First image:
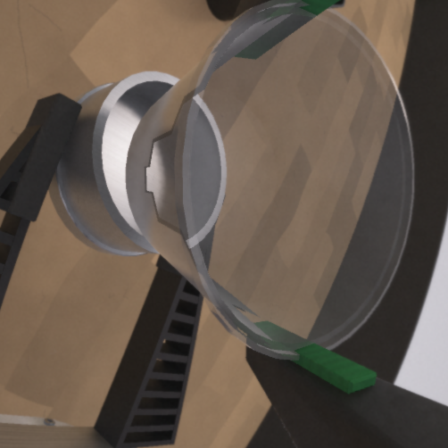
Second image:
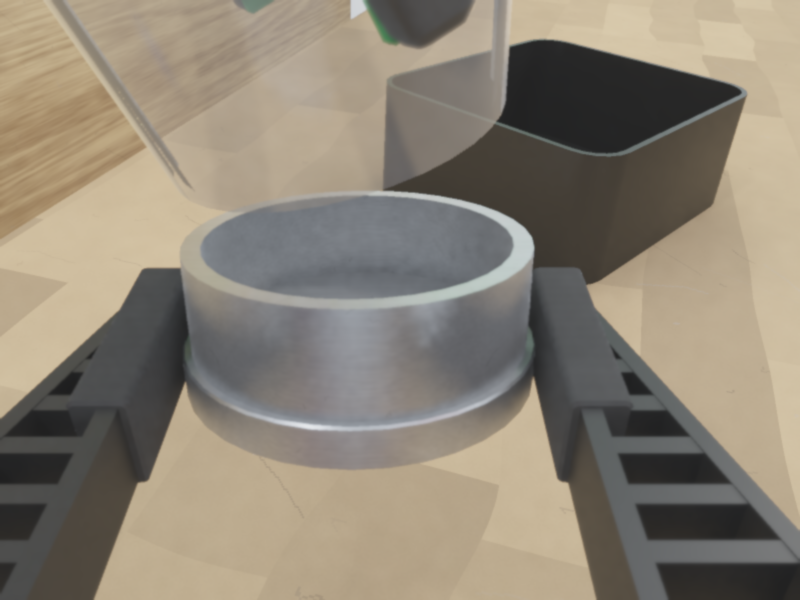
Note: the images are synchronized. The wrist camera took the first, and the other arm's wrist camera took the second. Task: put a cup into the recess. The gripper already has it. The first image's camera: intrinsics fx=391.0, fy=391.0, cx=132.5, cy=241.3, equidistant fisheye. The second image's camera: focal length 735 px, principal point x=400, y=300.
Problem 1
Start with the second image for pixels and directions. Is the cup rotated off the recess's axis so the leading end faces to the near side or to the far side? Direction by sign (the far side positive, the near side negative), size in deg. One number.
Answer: +10
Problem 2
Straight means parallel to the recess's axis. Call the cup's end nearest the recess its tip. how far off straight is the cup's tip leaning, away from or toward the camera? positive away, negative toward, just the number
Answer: +10°
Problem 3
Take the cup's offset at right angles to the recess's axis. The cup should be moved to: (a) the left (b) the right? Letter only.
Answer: b
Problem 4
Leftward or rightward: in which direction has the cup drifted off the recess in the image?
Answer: Leftward
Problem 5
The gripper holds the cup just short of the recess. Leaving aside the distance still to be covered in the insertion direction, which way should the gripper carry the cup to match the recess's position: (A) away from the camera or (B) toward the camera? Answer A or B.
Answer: A
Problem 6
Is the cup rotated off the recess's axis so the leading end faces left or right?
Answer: right
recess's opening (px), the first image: x=170, y=160
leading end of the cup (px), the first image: x=210, y=176
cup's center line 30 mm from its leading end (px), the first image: x=298, y=178
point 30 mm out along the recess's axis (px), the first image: x=255, y=147
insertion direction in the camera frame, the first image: [-0.64, -0.03, 0.77]
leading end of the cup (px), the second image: x=337, y=126
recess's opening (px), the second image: x=358, y=237
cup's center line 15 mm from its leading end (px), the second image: x=306, y=18
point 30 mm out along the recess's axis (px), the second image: x=353, y=40
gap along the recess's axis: 19.2 mm
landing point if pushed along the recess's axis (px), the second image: x=341, y=254
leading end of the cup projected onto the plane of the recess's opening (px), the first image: x=159, y=182
